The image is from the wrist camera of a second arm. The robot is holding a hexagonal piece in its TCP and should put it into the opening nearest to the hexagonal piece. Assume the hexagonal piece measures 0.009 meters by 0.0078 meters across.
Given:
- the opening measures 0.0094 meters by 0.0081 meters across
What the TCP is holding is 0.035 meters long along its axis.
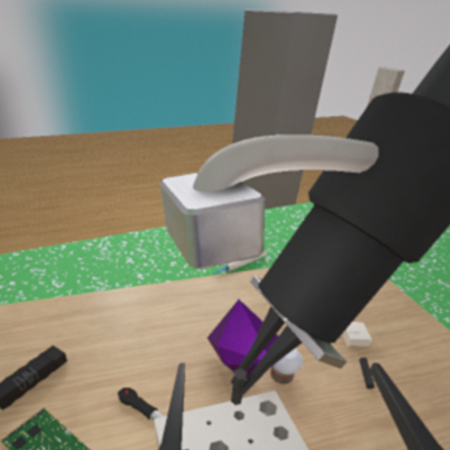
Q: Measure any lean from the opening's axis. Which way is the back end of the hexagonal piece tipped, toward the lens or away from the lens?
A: Toward the lens

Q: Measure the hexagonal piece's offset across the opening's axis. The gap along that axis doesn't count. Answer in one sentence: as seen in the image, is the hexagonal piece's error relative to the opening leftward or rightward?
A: Its error is leftward.

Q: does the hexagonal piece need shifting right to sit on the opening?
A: yes

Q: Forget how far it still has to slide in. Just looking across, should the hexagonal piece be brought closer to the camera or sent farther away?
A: farther away
